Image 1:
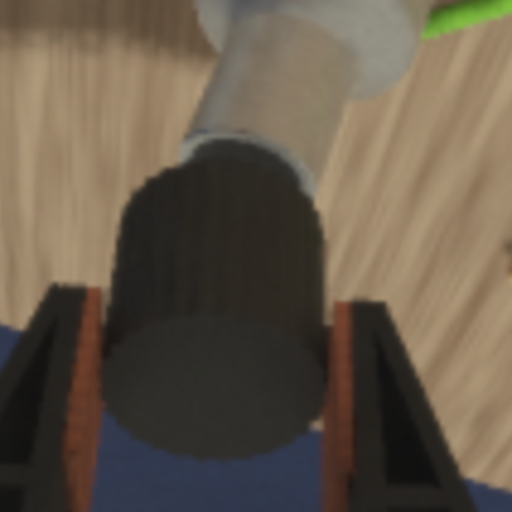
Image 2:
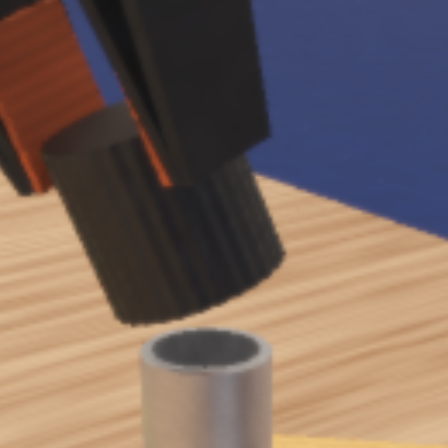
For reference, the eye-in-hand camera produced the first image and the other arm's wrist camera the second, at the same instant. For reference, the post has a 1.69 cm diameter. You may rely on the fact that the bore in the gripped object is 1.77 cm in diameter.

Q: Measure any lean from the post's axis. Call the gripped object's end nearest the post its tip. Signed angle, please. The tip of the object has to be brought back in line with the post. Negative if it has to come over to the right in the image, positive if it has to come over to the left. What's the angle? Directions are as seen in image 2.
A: 21°
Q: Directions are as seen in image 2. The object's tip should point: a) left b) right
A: a
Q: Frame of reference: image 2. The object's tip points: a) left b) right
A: b
